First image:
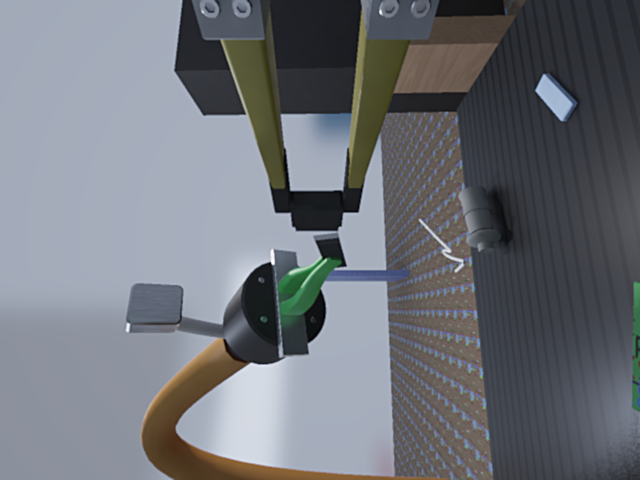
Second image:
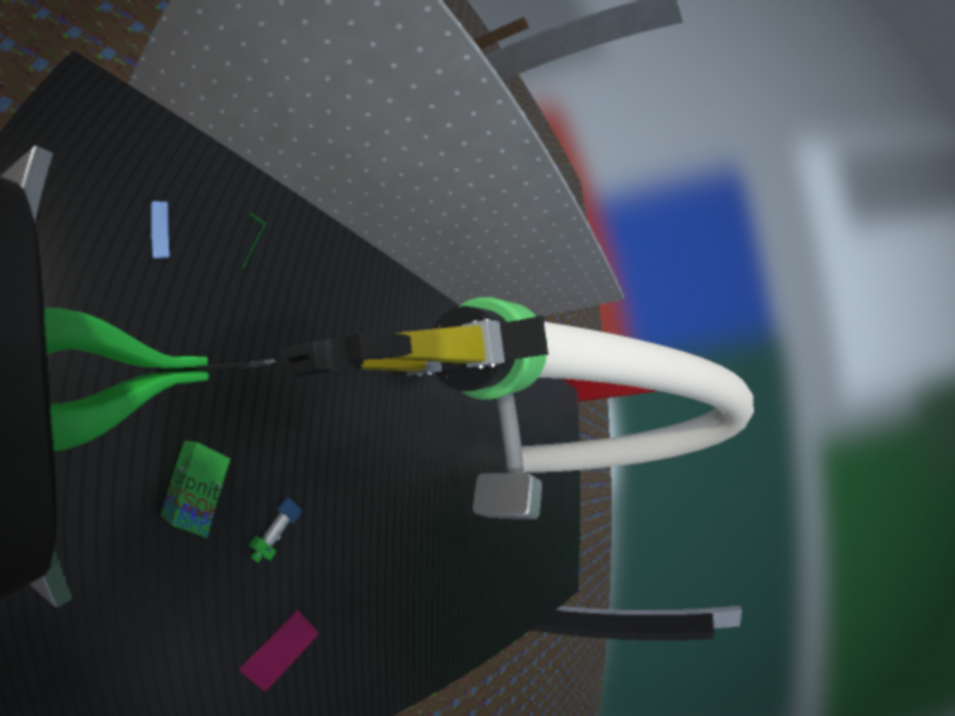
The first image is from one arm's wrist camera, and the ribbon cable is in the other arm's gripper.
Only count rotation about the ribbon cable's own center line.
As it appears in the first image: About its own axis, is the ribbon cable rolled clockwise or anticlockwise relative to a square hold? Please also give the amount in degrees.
clockwise, 7°
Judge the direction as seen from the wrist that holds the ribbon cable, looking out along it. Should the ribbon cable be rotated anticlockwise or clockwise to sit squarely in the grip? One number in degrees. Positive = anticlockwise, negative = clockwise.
-7
